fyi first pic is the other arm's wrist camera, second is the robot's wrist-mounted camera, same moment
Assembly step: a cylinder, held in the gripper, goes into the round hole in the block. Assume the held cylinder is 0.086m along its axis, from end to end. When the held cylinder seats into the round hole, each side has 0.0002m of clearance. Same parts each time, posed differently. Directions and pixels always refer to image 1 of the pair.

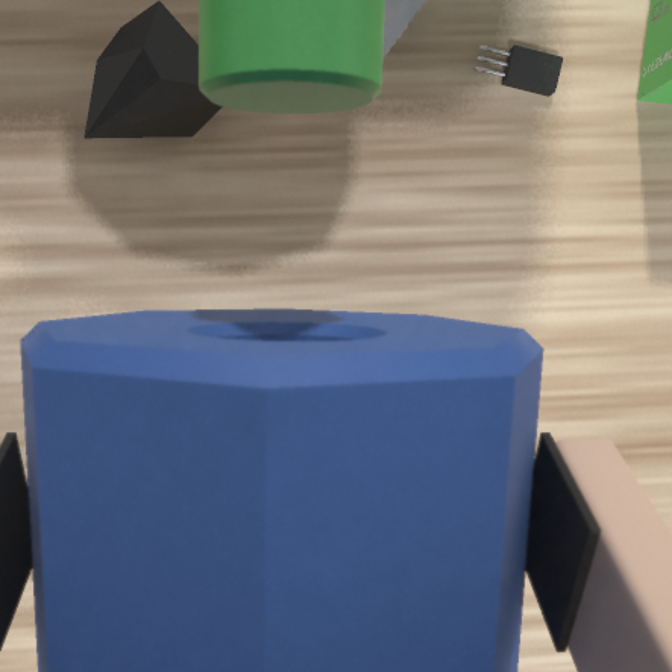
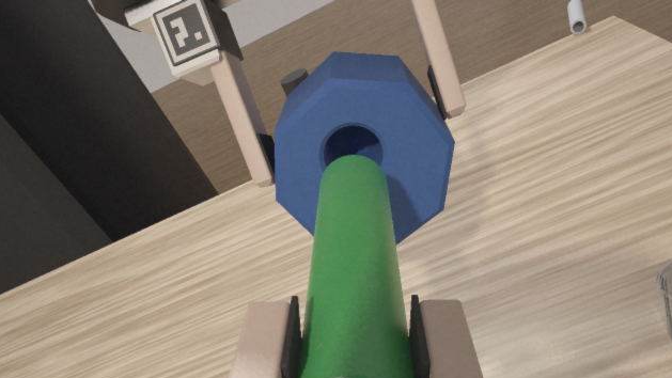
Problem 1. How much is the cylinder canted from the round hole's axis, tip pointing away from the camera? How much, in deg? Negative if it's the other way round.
0
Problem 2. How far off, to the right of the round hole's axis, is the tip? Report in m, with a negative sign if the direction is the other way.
0.0000
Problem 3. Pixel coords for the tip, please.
[290, 99]
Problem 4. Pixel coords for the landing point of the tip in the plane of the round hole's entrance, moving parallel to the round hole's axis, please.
[286, 330]

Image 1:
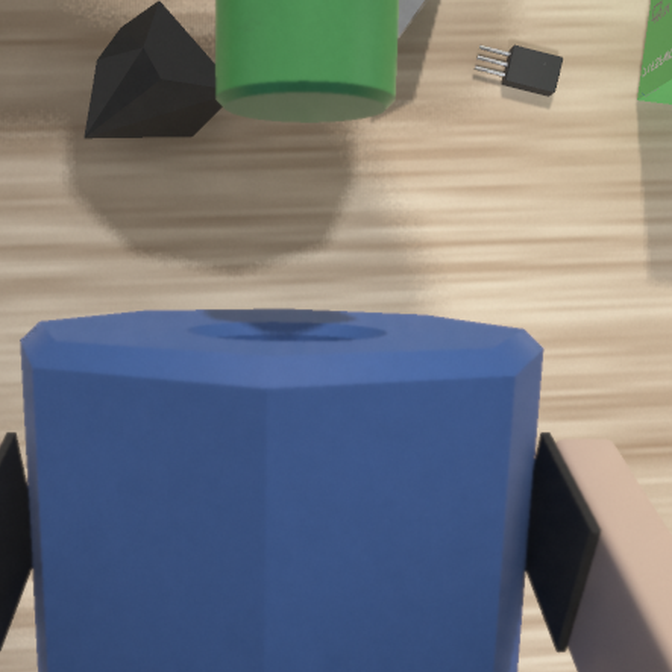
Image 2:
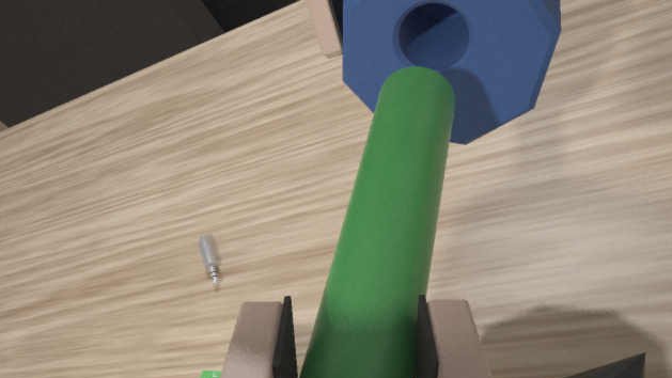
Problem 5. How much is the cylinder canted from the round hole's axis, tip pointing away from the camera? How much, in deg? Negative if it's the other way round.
0
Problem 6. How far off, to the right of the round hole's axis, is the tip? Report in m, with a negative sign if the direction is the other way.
0.0015
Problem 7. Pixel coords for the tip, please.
[305, 109]
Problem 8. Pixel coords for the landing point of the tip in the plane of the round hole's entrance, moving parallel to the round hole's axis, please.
[301, 329]
